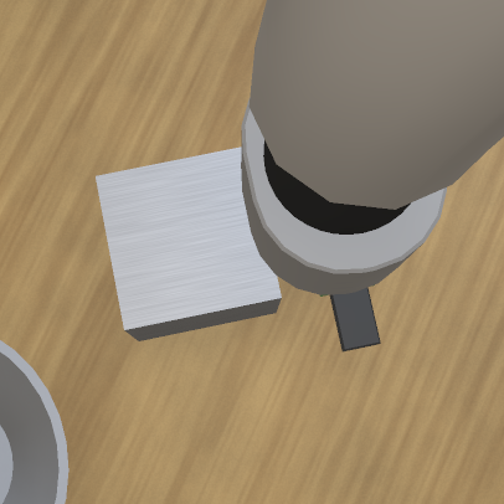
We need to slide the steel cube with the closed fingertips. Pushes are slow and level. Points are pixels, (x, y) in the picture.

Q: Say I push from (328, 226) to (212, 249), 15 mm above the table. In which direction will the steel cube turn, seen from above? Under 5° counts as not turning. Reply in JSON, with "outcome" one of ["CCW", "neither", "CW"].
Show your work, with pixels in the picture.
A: In the picture, it goes mostly left.
The center of mass is at (191, 248). Projected to the push's height, it's at (192, 253).
The push's line passes through the center of mass.
Pushing left, through the center of mass, slides it with almost no turn.
Answer: {"outcome": "neither"}
